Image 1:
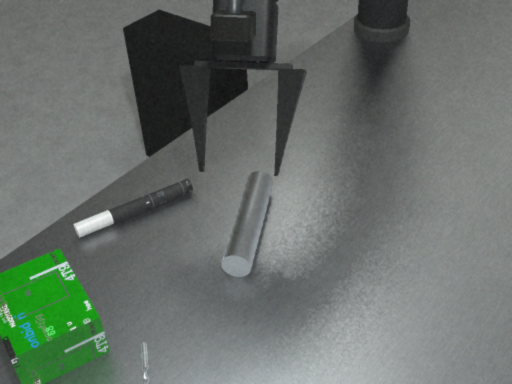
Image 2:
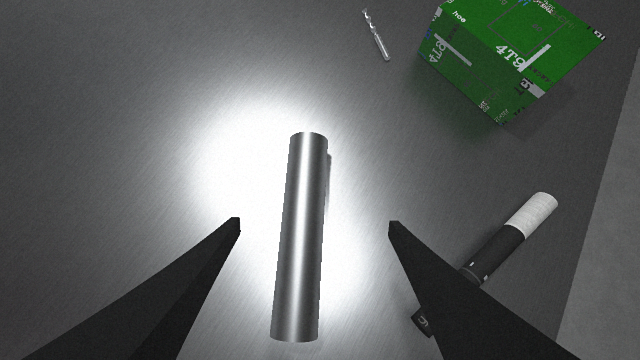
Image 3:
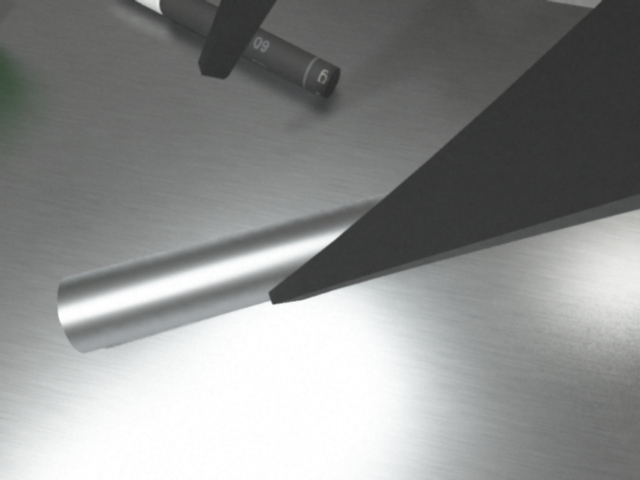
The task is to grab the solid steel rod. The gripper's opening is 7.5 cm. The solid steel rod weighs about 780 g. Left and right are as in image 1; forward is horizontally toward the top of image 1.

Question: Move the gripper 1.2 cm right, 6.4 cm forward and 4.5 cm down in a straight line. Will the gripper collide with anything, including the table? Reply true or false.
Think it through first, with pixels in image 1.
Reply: Path of the gripper's tip: [238, 173] to [252, 169]
Height above the table: 7.3 cm to 2.9 cm
Nothing is in the way.
Answer: false
